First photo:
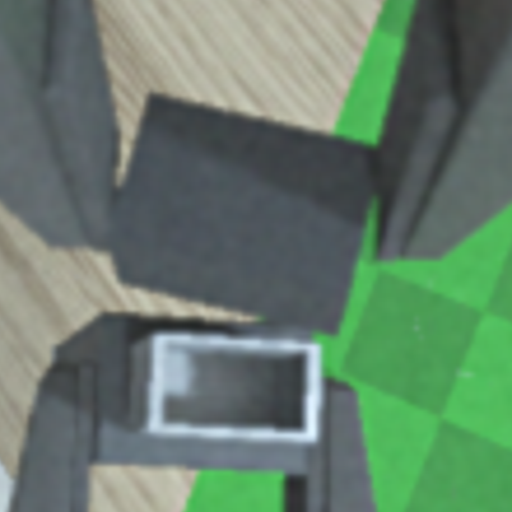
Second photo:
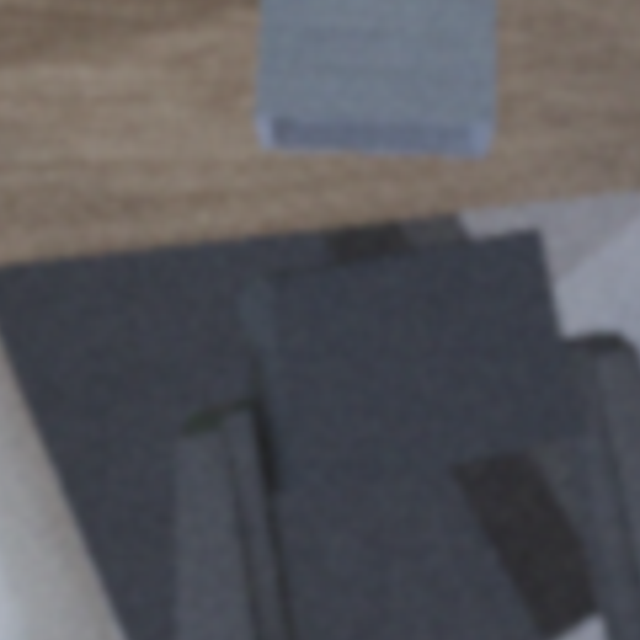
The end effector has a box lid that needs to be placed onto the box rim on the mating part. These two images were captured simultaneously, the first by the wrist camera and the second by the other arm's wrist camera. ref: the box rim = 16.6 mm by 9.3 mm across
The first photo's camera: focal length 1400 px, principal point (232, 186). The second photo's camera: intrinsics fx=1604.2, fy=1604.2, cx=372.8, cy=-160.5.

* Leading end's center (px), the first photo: (245, 243)
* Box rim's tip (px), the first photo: (236, 387)
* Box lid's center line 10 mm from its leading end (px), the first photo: (246, 210)
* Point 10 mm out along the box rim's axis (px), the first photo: (259, 382)
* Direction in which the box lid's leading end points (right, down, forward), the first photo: [0.00, 0.33, 0.94]
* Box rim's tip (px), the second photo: (374, 136)
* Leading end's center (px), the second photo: (384, 258)
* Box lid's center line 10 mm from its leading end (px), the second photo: (408, 393)
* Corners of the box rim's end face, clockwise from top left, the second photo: (254, 114), (495, 123), (485, 157), (261, 149)
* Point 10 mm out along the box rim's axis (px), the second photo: (369, 280)
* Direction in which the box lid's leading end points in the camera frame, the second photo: [-0.18, -0.94, 0.29]
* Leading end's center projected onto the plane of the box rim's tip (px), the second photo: (386, 182)
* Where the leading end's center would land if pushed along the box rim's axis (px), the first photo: (232, 251)

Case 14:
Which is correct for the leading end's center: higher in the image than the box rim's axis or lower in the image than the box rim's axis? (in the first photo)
Higher

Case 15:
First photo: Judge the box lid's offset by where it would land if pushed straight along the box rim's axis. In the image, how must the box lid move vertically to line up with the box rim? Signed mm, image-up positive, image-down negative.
-13.3 mm

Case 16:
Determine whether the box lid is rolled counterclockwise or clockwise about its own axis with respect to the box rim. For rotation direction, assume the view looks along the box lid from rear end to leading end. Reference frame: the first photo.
Clockwise

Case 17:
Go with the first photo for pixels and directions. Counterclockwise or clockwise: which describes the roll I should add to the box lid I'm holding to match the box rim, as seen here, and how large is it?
Counterclockwise, 12°.

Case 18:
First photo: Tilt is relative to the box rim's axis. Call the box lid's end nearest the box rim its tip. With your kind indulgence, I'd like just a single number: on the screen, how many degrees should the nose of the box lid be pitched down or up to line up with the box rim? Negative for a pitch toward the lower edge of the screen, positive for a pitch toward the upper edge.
+9°

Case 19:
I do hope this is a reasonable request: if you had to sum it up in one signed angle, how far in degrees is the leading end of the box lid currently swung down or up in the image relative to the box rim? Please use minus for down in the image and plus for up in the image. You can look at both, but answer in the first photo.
-9°

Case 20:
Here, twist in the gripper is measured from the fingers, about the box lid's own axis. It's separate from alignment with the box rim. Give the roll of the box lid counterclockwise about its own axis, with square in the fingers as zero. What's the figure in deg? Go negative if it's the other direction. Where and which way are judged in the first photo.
-12

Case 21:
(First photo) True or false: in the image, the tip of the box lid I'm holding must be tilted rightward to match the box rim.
False

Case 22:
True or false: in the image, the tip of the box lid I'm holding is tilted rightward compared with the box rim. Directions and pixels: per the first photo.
True

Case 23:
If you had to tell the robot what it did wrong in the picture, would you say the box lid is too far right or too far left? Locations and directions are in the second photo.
I'd say it's too far right.

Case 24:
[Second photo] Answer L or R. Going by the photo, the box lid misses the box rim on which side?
R

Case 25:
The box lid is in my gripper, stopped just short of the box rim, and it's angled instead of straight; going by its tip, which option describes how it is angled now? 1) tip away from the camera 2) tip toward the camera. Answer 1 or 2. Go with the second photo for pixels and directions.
2

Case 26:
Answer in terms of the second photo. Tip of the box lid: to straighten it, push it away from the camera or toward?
Away
